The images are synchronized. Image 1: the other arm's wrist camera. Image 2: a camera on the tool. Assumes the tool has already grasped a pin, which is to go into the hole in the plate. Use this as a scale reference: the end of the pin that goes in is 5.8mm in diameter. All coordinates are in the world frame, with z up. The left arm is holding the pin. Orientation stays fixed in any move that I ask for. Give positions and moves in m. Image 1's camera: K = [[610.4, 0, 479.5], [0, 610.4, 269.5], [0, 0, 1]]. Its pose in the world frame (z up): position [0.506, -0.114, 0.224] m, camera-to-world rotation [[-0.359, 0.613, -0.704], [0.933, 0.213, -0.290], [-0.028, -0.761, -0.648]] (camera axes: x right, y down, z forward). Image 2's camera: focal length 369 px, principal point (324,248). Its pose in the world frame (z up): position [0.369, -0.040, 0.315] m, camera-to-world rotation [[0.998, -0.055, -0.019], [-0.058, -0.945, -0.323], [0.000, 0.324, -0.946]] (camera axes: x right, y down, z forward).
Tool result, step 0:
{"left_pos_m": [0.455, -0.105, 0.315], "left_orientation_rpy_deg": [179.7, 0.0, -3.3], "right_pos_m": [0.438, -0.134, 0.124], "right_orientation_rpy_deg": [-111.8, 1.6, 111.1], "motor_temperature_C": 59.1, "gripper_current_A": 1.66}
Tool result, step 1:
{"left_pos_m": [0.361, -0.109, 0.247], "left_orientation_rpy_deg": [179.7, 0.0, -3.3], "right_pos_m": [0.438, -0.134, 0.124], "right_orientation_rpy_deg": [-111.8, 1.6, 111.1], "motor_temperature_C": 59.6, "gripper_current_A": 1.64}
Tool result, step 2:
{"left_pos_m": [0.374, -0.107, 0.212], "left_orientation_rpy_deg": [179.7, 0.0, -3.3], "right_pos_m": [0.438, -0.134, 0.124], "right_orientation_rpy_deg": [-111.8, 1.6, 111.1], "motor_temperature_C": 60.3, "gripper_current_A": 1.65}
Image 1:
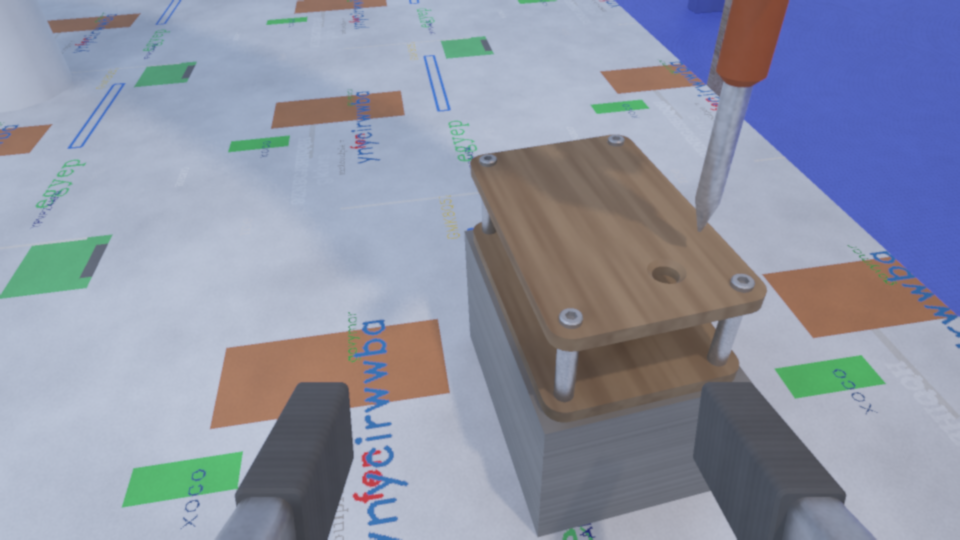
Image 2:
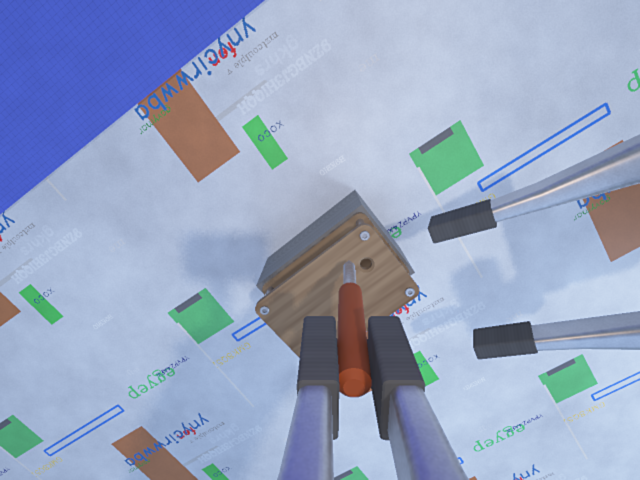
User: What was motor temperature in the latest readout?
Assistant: 60.3 C

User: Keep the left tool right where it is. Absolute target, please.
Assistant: [0.374, -0.107, 0.212]
